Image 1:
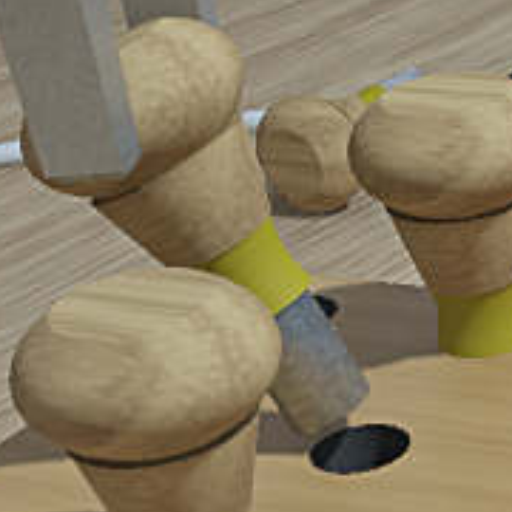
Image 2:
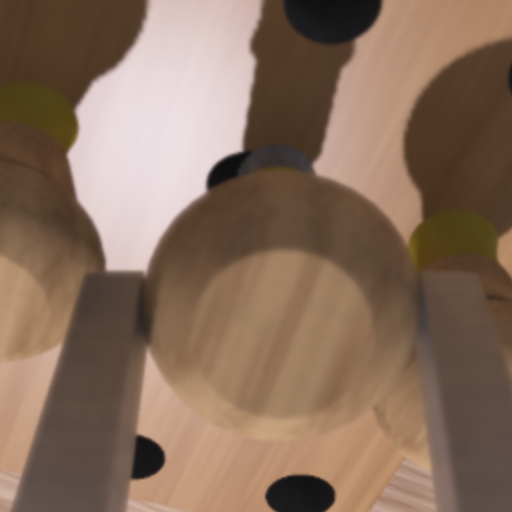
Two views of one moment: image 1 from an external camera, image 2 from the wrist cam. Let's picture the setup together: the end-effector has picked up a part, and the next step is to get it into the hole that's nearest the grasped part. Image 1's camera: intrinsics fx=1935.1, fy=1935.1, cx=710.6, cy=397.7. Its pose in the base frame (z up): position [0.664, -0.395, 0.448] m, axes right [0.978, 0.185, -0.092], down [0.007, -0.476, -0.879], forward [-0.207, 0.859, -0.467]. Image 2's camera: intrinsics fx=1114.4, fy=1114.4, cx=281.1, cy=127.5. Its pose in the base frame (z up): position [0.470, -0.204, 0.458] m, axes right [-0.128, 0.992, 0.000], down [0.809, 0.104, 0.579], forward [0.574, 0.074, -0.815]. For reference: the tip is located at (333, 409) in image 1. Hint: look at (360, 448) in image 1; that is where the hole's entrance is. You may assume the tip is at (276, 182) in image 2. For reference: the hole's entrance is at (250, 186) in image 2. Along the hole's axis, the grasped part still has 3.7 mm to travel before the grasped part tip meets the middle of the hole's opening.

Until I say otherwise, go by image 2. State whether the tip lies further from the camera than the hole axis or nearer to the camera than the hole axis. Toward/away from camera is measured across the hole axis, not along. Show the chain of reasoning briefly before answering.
Image 2: tip at (276, 182), hole at (250, 186)
Image 1: tip at (333, 409), hole at (360, 448)
Let g be the gap along the axis, d the offset away from image 2's camera, and s the offset to the right in image 2
s ≈ 3.8 mm
In image 2 it looks -0.7 mm out along the axis: 0.62 g + 0.78 d - 0.01 s = -0.7
In image 1 it looks 5.5 mm out along the axis: 0.88 g - 0.16 d + 0.44 s = 5.5
Solving: g = 3.7 mm, d = -3.8 mm
Answer: Nearer
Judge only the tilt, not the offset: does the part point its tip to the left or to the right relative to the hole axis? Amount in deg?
0 degrees
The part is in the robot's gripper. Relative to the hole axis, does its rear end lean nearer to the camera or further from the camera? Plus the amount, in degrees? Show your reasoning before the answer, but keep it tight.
If it were straight, the part would be seen about 38° from end-on
It's seen about 16° from end-on
Its rear end leans 38 - 16 = 22° nearer to the camera, so its tip points further from the camera
Answer: Nearer, 22 degrees
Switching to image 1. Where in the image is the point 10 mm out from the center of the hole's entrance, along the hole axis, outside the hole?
(345, 378)
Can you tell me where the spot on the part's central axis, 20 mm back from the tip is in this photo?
(247, 280)
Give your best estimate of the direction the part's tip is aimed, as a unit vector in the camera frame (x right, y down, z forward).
[0.45, 0.80, 0.39]
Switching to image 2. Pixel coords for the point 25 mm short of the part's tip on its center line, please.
(279, 241)
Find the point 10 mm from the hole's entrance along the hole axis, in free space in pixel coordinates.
(248, 231)
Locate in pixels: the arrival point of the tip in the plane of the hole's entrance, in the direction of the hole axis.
(277, 166)
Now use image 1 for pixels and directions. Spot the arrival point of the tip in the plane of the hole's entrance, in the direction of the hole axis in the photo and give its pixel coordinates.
(338, 434)
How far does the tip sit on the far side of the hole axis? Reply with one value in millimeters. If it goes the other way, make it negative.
+4.9
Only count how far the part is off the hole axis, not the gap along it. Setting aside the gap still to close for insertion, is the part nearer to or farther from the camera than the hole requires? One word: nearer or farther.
farther
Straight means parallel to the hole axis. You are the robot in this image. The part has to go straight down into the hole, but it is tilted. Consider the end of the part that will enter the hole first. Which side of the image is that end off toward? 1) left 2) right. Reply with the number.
2
